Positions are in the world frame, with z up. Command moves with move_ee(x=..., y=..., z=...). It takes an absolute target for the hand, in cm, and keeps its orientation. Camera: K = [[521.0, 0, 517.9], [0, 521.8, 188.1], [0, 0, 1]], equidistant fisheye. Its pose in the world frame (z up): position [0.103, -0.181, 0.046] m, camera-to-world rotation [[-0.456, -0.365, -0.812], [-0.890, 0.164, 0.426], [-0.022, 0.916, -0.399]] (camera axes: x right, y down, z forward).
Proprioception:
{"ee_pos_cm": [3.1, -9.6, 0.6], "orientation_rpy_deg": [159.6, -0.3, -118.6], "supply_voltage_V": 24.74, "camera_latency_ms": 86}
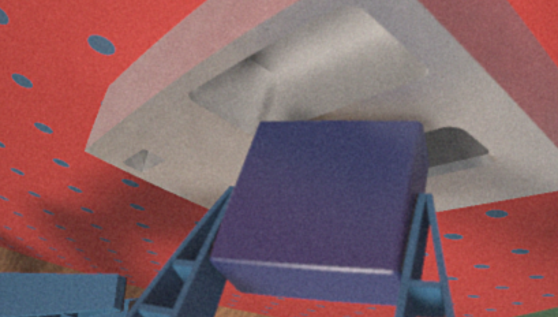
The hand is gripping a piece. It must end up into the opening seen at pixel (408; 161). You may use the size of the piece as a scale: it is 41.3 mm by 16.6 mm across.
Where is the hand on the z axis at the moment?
0.6 cm

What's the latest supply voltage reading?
24.74 V

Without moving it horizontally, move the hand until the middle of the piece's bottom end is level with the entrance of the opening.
move_ee(x=3.1, y=-9.6, z=0.2)

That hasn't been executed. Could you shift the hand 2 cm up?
move_ee(x=3.1, y=-9.6, z=2.6)
